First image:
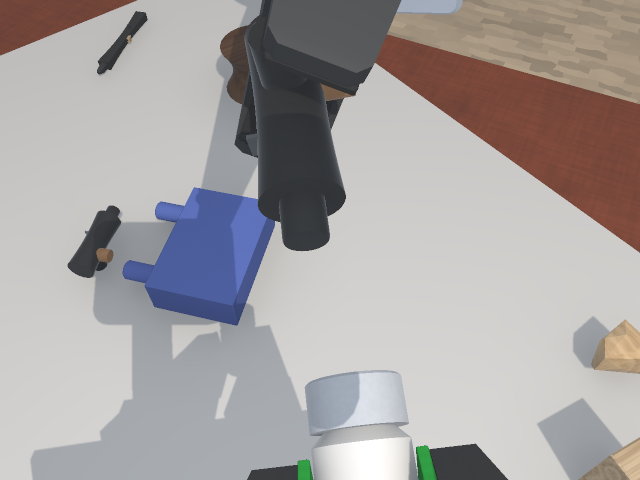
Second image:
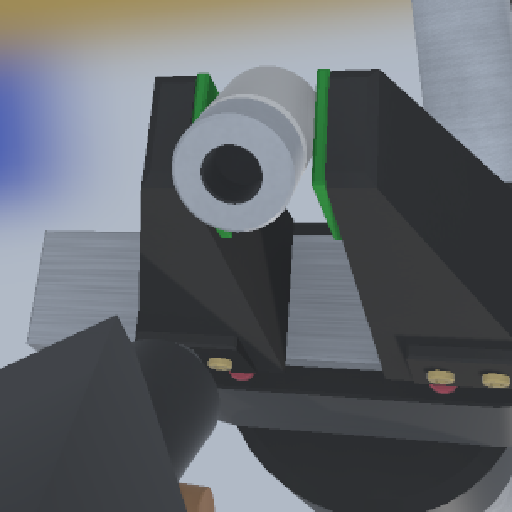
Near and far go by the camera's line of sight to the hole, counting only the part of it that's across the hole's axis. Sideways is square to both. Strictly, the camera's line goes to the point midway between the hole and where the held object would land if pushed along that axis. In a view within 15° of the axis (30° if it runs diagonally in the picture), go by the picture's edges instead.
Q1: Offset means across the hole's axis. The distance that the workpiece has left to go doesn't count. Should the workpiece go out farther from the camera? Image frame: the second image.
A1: No
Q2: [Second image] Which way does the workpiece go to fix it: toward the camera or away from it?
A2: Toward the camera, 14.5 mm.
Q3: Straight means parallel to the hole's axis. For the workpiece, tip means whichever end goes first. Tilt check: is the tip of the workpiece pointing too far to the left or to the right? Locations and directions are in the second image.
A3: right
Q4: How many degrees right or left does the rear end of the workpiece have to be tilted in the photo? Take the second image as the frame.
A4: 3° right.
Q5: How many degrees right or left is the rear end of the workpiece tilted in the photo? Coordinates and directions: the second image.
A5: 3° left.
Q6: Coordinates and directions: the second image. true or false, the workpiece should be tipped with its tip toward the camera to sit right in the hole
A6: true
